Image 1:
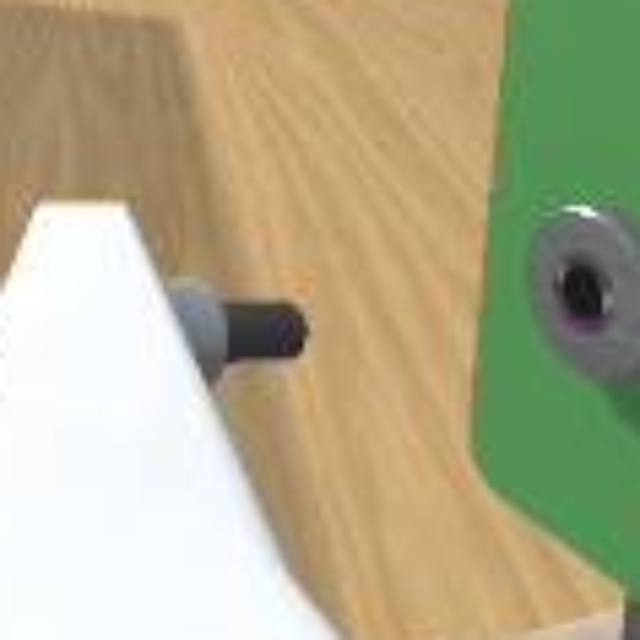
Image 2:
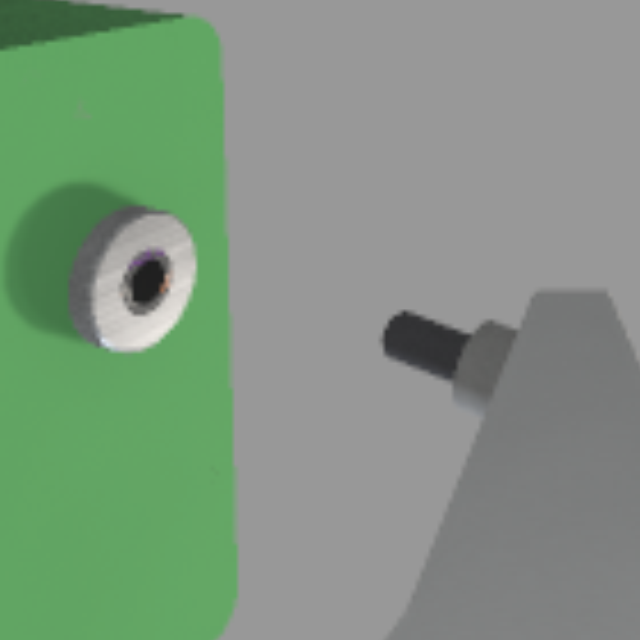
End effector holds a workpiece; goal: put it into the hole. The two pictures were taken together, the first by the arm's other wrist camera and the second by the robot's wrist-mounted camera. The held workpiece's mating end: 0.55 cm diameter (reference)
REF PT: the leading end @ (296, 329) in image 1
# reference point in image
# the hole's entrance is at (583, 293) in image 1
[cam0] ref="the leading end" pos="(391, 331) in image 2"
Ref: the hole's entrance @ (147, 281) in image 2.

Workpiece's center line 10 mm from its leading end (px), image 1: (207, 332)
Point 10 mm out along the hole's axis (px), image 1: (509, 306)
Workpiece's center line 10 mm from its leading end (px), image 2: (468, 361)
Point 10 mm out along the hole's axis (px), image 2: (210, 298)
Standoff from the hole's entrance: 34 mm
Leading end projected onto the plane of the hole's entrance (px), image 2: (163, 274)
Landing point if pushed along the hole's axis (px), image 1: (563, 283)
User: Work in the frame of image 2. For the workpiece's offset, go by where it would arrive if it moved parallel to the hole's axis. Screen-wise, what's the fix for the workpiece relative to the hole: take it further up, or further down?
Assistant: Take it further down on the screen.
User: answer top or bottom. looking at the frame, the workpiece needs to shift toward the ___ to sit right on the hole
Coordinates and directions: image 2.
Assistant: bottom
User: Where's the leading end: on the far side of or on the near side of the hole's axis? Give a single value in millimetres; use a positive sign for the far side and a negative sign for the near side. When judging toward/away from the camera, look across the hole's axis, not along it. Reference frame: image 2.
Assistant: 2
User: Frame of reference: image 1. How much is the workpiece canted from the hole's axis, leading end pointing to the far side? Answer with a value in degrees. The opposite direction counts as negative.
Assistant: 4
